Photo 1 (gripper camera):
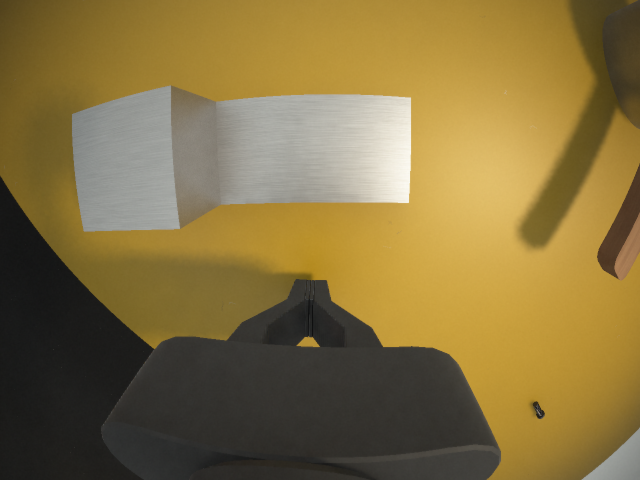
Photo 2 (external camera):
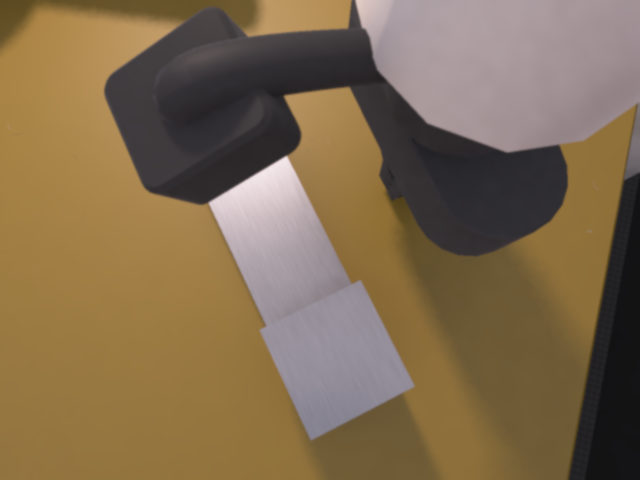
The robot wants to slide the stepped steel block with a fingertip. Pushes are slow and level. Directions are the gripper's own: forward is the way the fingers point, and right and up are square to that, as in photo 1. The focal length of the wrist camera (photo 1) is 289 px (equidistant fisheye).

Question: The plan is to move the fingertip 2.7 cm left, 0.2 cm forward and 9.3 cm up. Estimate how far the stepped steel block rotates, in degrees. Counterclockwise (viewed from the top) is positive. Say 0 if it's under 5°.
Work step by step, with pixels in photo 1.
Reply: The push goes from (310, 298) to (254, 108).
In photo 1, it goes mostly up.
The center of mass is at (203, 154). Projected to the push's height, it's at (213, 153).
The push's line passes right of the center of mass.
Pushing up, right of the center of mass, turns it counterclockwise.
Answer: 41
